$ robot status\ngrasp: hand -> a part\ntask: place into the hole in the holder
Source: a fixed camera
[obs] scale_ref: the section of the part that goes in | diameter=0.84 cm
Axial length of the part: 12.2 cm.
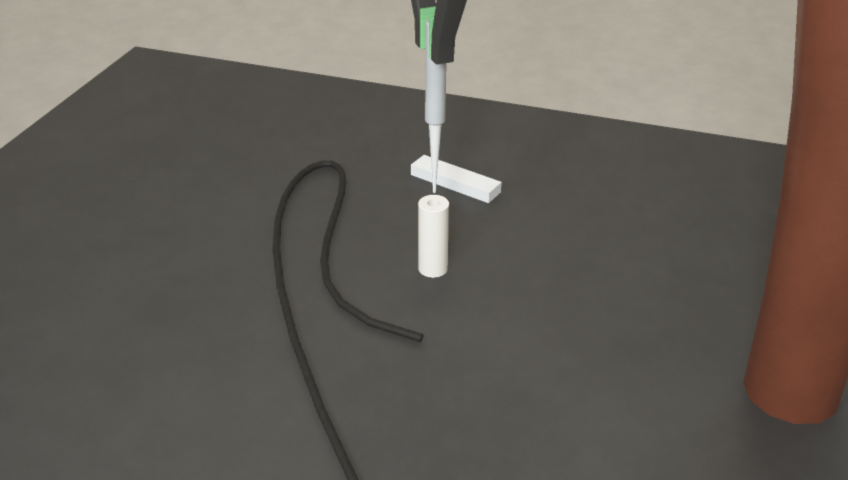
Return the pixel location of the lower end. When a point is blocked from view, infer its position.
[434, 192]
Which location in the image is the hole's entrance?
[433, 202]
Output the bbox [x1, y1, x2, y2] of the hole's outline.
[427, 199, 440, 206]
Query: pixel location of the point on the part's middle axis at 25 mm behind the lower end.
[434, 159]
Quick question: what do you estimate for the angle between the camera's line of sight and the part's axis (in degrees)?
59
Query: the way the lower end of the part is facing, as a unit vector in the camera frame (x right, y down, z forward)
[0.00, 0.84, 0.55]
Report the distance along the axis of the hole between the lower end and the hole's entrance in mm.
9 mm
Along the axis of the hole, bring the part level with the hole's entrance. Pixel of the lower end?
[434, 203]
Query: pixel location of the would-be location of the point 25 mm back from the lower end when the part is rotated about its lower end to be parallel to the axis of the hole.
[434, 160]
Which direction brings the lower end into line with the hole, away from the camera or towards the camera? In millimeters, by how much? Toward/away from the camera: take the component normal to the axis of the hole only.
1 mm away
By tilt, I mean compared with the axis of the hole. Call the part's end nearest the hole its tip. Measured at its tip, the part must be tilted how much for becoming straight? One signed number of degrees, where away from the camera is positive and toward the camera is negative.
+2°
